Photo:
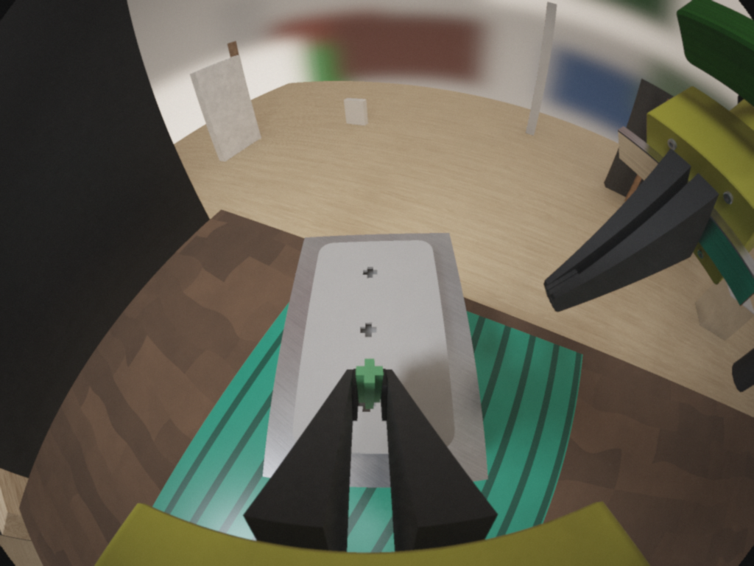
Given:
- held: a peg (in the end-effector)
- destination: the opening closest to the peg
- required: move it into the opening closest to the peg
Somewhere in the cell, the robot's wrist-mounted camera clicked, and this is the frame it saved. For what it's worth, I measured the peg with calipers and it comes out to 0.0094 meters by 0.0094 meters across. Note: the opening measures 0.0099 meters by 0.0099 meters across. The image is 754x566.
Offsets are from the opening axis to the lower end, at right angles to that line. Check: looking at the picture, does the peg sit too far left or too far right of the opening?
Too far right

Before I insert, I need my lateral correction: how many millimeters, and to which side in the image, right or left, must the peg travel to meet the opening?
3 mm, left

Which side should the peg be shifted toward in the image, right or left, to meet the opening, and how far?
Left, 3 mm

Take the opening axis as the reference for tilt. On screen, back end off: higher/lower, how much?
Higher, 3°

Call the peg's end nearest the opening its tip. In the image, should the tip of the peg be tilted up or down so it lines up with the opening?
up

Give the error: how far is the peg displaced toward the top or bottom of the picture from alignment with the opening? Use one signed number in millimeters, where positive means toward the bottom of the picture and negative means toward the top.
+4 mm

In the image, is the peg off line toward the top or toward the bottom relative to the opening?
Toward the bottom

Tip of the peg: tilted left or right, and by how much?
Left by 4°
